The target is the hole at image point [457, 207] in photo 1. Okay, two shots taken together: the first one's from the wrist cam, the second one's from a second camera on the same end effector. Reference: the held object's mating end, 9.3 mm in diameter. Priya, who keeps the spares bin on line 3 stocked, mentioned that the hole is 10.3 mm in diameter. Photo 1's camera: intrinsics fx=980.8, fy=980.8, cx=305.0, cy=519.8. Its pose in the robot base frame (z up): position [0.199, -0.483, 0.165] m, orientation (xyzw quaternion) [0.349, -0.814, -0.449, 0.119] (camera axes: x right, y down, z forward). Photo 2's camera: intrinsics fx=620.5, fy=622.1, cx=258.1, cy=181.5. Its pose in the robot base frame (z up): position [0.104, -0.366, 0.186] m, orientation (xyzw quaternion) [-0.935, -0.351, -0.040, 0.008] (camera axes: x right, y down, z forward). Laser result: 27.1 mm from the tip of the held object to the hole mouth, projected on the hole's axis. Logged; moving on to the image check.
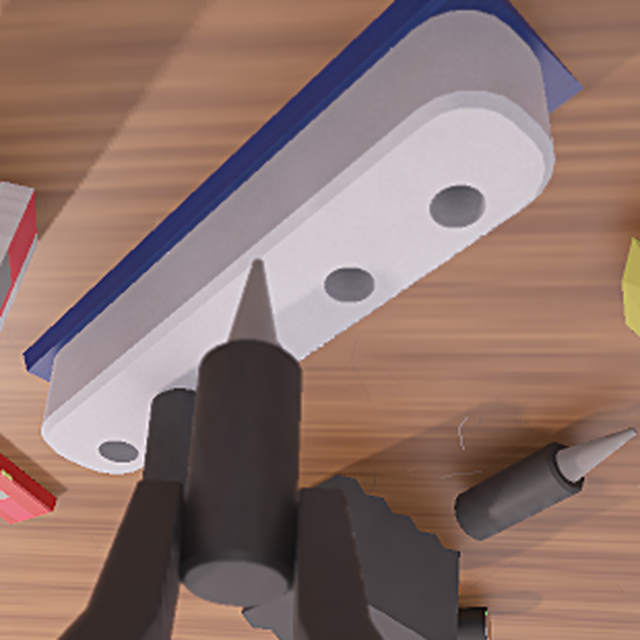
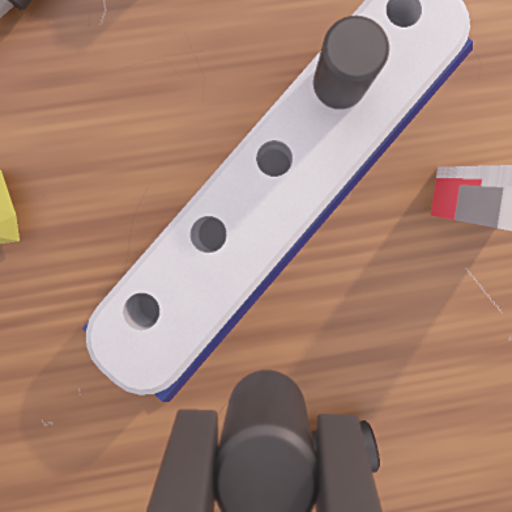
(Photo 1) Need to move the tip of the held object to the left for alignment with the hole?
No
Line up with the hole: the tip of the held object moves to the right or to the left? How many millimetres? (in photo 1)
Right, 33.7 mm
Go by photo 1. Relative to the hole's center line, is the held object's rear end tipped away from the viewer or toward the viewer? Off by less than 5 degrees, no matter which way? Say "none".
none
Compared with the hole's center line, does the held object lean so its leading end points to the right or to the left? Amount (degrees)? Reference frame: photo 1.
0 degrees
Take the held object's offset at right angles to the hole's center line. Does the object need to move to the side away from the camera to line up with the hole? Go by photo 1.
Yes
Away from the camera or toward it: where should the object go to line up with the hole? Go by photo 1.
Away from it
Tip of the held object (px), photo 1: (258, 262)
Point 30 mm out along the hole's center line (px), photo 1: (467, 334)
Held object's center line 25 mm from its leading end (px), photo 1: (249, 389)
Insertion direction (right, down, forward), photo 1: [0.02, -0.87, 0.49]
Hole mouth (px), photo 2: (141, 311)
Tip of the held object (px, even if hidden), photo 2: (267, 380)
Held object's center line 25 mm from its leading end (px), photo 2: (266, 414)
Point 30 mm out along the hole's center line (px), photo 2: (113, 328)
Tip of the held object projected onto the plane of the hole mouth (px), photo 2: (267, 356)
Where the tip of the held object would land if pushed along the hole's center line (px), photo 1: (265, 145)
